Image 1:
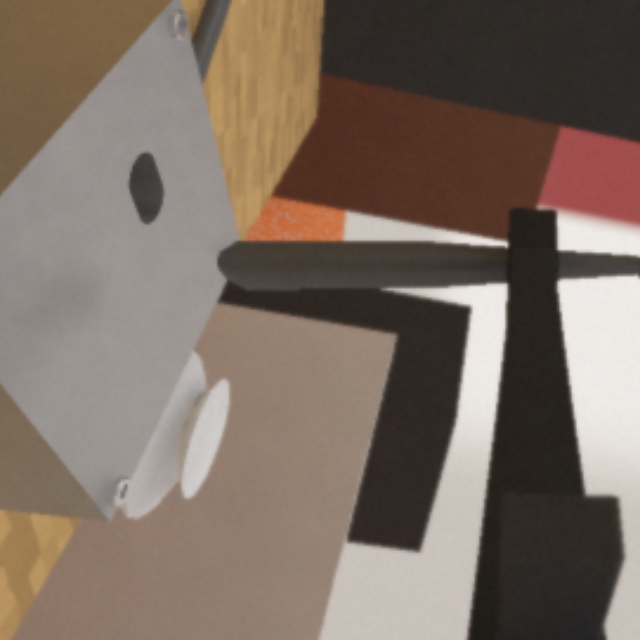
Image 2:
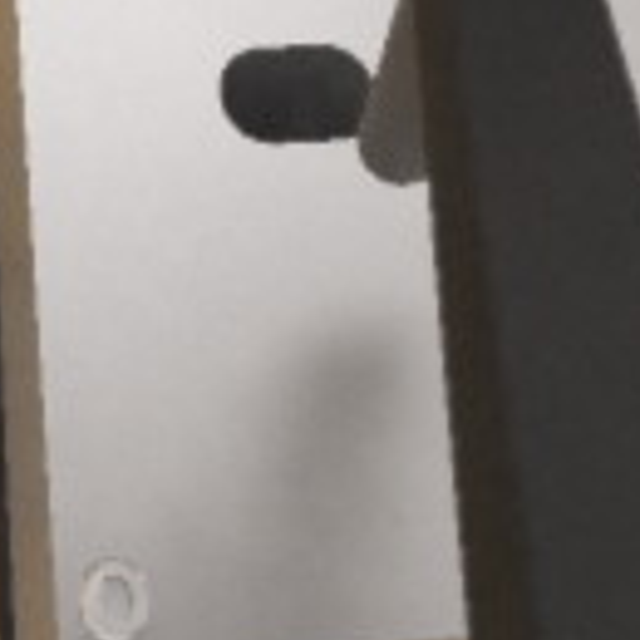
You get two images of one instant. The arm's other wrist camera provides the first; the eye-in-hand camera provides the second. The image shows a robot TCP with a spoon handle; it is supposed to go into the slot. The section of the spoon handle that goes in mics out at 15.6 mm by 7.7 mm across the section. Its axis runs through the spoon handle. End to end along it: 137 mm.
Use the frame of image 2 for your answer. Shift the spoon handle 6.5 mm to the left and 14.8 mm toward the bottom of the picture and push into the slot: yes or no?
No. That move goes the wrong way. Swing the spoon handle's back end 5.6° to the right and 5.3° toward the bottom of the picture, pivoting on its leading end. Twist it 14.1° clockwise, as seen from its back end. Move the spoon handle 6.5 mm to the left and 14.8 mm toward the top of the picture. Then push it straight in.

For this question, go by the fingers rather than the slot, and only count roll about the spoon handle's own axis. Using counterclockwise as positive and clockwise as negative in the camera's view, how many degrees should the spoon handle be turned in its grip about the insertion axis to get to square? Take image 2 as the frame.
-19.4°

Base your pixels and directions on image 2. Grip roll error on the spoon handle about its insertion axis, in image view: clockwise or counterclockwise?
counterclockwise

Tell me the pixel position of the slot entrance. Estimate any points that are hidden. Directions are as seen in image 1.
[147, 188]

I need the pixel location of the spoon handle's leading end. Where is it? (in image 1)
[224, 265]

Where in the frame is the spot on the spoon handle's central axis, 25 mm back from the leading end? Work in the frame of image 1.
[334, 265]

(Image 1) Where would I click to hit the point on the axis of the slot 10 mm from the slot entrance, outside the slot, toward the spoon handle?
[189, 194]

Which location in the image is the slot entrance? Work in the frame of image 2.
[298, 92]

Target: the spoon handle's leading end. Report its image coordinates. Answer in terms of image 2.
[423, 152]

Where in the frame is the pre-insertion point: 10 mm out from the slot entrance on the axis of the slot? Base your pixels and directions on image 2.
[316, 60]

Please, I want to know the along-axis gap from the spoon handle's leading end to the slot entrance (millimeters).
23.3

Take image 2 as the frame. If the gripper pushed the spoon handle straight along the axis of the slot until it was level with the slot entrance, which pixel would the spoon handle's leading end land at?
[367, 222]

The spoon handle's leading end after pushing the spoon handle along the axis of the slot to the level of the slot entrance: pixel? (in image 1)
[121, 251]
